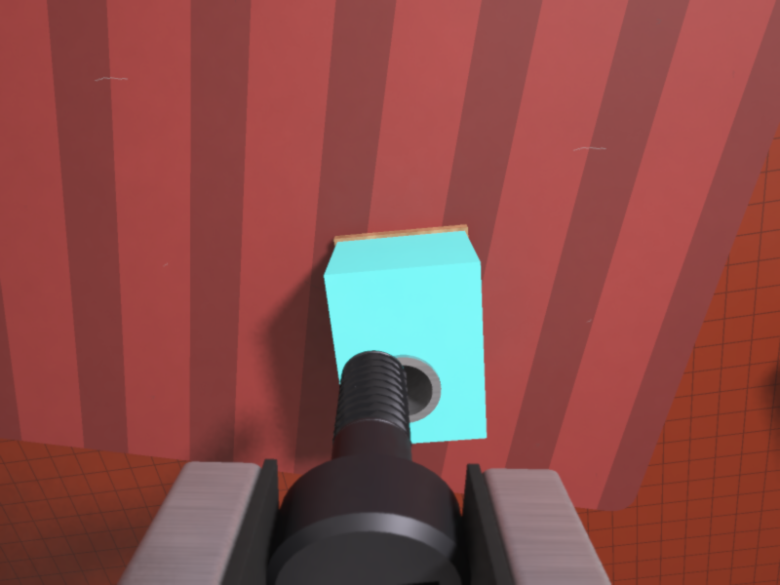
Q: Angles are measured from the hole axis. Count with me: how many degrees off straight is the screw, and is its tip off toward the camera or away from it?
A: 5 degrees, toward the camera.
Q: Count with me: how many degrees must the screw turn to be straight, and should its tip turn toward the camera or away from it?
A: 5 degrees, away from the camera.
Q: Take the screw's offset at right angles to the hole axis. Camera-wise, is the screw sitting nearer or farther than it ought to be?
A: nearer
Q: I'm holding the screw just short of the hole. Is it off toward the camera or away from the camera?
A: It's off toward the camera.
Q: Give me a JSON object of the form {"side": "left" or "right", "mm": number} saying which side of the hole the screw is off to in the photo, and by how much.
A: {"side": "left", "mm": 8.0}
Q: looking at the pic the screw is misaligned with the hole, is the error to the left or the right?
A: to the left
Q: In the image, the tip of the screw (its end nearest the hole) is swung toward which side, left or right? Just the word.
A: left
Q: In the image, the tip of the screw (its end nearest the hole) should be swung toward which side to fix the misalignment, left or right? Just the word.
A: right
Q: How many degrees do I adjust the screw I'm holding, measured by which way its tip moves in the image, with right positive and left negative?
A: 2°
